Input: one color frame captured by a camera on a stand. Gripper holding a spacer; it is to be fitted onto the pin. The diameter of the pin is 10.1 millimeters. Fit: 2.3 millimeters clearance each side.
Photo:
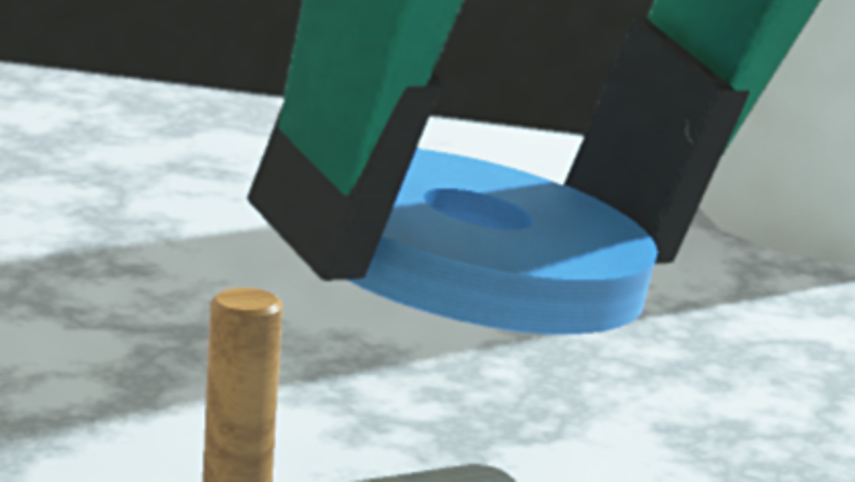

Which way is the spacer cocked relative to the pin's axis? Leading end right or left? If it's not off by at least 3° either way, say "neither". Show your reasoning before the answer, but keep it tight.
Leading end at [465, 262]
10 mm back along its center line: [483, 190]
If it were straight, that would be at [470, 188]
The difference has a component of 12.8 px right
At about 7.73 px/mm, that's 12.8 / 7.73 = 1.7 mm
Its rear end leans asin(1.7 / 10) = 10° that way, so its leading end points left
Answer: Left

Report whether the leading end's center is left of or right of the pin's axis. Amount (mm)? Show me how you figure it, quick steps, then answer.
Leading end at [465, 262], pin at [246, 298]
Gap along the axis ≈ 14.7 mm
Pushed straight on, it lands at [457, 367]
Its miss has a component of 214.8 px right
Scale that way ≈ 7.4 px/mm
Offset = 214.8 / 7.4 = 29.0 mm
Answer: Right, 29.0 mm

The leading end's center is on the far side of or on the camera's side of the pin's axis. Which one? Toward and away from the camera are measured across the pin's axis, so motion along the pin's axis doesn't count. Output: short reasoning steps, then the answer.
Leading end at [465, 262], pin at [246, 298]
Gap along the axis ≈ 14.7 mm
Pushed straight on, it lands at [457, 367]
Its miss has a component of 57.2 px towards the camera
Scale that way ≈ 2.72 px/mm
Offset = 57.2 / 2.72 = 21.0 mm
Answer: Camera's side

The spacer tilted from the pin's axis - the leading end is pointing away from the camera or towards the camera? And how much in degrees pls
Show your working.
If it were straight, the spacer would be seen about 70° from end-on
It's seen about 72° from end-on
Its rear end leans 72 - 70 = 2° away from the camera, so its leading end points towards the camera
Answer: Towards, 2°

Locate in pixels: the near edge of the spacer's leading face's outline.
[470, 324]

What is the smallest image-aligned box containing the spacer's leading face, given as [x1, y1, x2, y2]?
[287, 195, 641, 336]

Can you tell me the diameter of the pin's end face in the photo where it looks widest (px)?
62 px

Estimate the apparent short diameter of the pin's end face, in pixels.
22 px

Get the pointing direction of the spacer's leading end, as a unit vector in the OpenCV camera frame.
[-0.23, 0.96, 0.19]

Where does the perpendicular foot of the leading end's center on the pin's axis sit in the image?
[251, 198]
